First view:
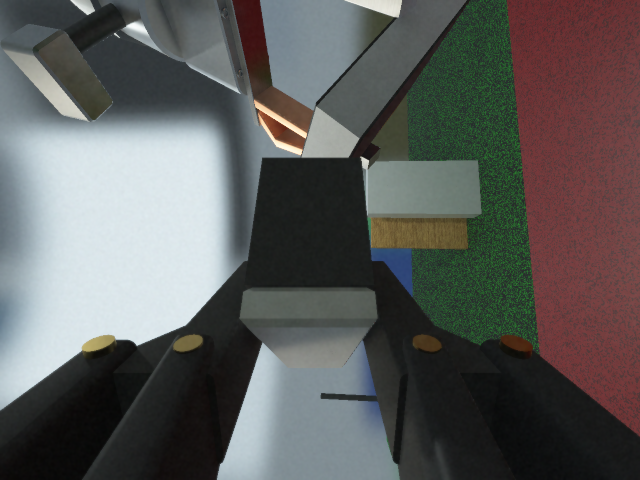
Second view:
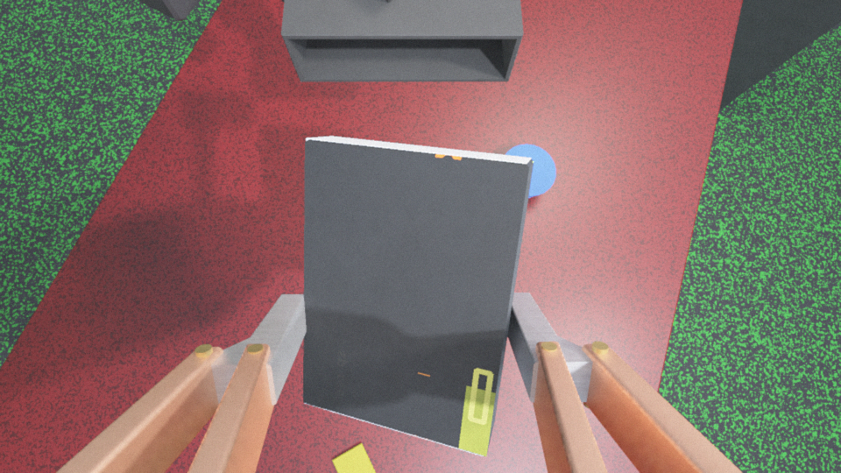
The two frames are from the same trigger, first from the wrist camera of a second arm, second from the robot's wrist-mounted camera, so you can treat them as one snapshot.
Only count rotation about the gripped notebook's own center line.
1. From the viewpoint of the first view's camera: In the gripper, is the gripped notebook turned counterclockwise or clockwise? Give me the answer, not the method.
clockwise

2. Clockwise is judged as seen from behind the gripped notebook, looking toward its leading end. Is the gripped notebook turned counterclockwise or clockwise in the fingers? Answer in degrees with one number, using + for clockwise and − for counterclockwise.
-18

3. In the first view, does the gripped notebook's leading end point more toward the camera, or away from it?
toward

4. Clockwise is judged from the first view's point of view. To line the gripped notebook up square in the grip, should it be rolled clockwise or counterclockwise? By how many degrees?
18 degrees counterclockwise

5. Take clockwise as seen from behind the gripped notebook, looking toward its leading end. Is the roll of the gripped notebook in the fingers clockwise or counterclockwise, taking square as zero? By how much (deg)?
18 degrees counterclockwise
